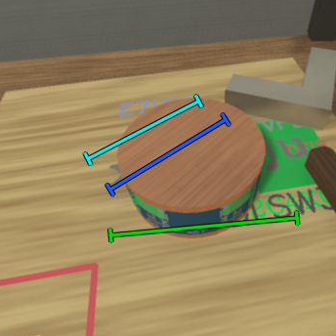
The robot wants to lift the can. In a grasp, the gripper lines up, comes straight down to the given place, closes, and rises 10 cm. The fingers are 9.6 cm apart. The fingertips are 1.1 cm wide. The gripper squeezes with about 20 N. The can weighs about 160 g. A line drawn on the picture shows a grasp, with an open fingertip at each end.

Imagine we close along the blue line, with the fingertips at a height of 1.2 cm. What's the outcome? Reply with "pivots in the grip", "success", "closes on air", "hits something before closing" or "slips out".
success
